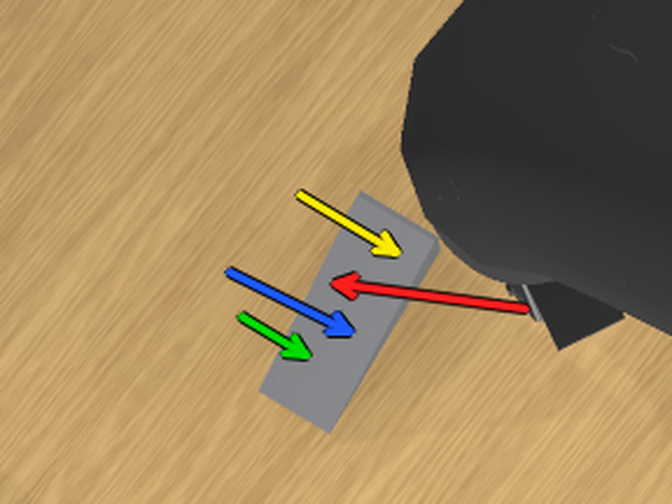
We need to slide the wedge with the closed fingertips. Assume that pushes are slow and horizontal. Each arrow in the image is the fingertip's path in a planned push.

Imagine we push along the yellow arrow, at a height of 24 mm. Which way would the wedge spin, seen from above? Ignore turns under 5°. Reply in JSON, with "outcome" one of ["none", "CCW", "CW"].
{"outcome": "CW"}
